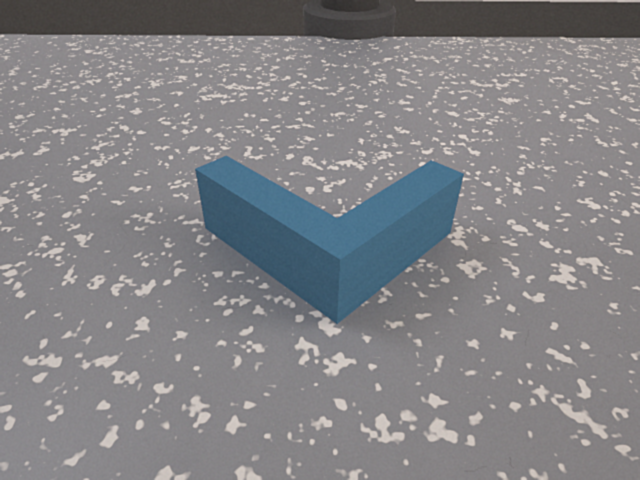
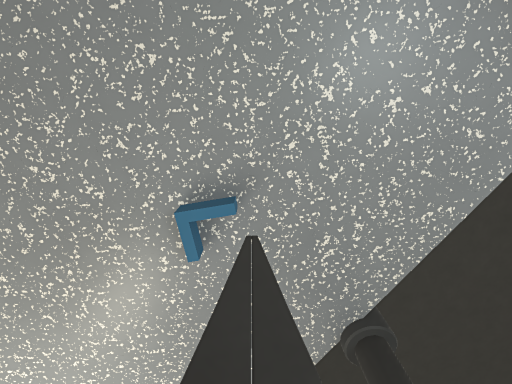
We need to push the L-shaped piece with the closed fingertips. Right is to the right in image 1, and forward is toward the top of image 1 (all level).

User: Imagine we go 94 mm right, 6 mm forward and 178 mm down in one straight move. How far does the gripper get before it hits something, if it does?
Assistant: All the way
